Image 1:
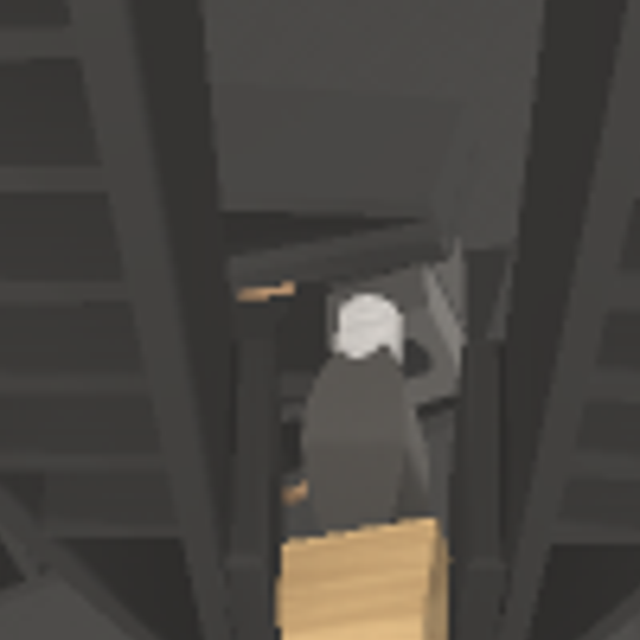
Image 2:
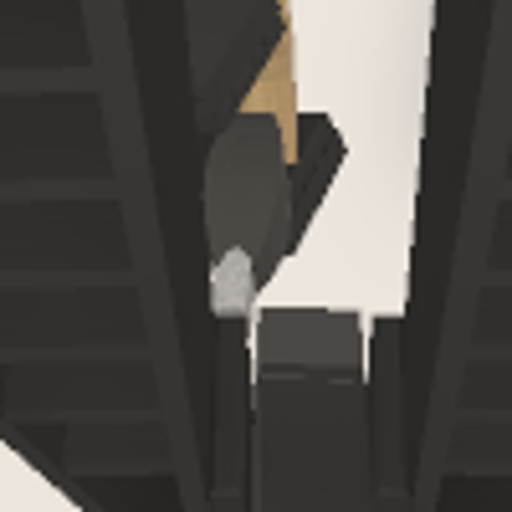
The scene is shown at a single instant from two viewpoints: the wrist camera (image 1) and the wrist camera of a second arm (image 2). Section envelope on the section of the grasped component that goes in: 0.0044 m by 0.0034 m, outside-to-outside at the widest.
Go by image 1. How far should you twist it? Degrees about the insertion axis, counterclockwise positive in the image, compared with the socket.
+9
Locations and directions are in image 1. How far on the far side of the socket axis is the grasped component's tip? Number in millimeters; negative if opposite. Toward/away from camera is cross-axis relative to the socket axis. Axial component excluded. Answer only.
-5.5
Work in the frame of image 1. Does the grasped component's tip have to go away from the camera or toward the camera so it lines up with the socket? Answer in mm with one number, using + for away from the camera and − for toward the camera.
5.5
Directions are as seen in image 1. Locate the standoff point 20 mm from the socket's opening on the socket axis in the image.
(398, 542)
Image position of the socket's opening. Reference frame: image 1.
(398, 364)
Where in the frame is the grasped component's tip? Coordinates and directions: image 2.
(232, 324)
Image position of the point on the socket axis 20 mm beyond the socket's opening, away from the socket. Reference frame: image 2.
(302, 178)
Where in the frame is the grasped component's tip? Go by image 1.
(368, 318)
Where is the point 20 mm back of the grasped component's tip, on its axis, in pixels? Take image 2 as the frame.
(253, 159)
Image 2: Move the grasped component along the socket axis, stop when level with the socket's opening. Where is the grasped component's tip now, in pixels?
(232, 342)
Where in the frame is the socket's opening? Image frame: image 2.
(306, 342)
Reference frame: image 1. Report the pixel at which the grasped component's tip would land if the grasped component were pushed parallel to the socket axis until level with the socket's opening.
(369, 302)
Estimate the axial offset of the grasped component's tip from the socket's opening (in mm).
2.0
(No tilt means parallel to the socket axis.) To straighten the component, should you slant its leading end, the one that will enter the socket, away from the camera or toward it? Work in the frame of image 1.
away
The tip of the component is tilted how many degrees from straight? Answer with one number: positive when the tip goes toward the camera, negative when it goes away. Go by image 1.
+5°
